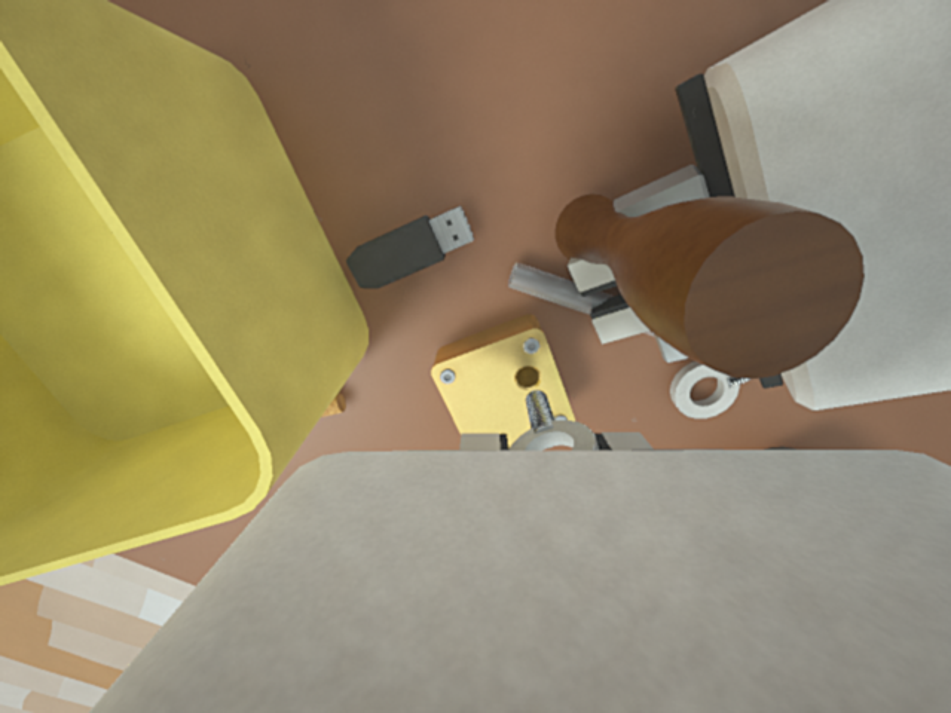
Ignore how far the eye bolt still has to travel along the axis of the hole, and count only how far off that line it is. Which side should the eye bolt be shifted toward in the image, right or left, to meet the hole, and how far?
Left, 1.0 mm
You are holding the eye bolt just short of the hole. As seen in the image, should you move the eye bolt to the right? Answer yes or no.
No
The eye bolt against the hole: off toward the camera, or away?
away
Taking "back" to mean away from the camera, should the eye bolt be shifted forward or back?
forward
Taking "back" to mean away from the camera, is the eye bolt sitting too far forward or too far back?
too far back
